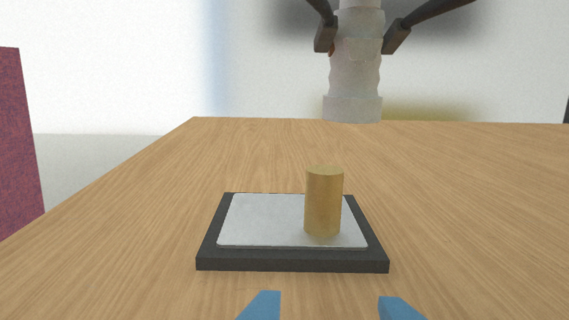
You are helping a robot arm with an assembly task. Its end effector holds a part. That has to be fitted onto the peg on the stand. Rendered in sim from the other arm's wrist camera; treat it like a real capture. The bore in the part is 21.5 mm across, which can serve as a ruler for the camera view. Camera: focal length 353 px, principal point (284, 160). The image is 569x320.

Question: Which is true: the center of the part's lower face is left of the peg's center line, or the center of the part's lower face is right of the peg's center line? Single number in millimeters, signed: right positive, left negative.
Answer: 11.9
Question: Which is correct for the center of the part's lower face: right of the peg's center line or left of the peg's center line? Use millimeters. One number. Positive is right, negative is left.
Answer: 11.9
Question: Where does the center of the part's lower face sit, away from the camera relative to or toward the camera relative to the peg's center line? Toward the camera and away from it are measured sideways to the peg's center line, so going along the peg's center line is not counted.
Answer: Toward
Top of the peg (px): (324, 169)
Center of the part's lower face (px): (350, 119)
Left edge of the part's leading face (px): (321, 118)
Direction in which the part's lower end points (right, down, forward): [-0.03, 0.97, 0.25]
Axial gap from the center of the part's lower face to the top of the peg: 29.3 mm
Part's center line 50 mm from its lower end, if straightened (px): (358, 15)
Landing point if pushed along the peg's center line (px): (346, 173)
